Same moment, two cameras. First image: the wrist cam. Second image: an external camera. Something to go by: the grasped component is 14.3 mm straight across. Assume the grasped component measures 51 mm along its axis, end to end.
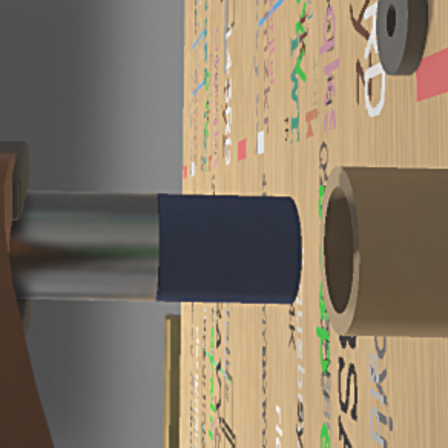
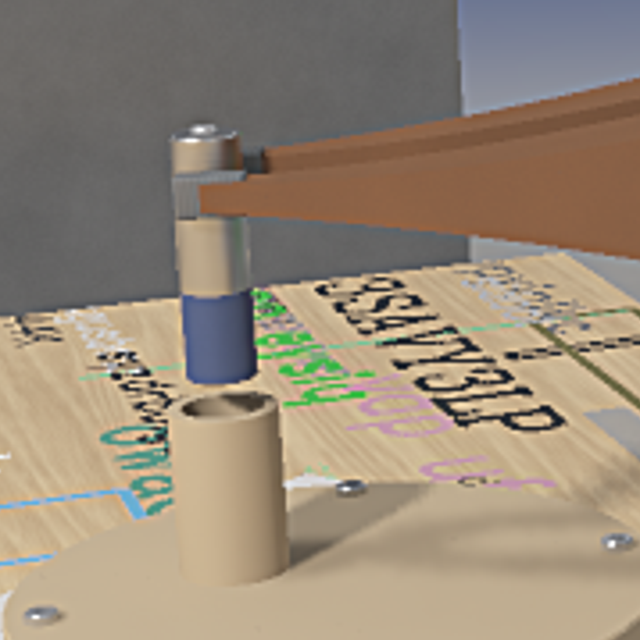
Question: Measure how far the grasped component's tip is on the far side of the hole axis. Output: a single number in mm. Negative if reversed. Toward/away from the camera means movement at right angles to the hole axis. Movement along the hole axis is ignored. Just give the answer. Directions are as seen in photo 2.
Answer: -0.1
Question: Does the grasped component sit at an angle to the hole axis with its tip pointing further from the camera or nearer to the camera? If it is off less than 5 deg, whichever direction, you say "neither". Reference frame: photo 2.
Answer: neither
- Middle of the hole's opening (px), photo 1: (338, 249)
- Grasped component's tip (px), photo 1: (292, 249)
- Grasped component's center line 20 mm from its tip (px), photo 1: (144, 246)
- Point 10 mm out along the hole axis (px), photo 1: (264, 247)
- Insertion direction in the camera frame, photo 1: [1.00, 0.03, 0.02]
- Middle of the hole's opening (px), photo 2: (222, 406)
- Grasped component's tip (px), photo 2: (222, 376)
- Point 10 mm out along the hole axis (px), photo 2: (219, 358)
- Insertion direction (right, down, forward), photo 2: [0.03, 0.96, 0.27]
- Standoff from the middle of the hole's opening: 6.2 mm
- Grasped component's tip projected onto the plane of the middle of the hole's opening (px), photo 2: (225, 406)
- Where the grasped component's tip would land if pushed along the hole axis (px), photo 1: (338, 250)
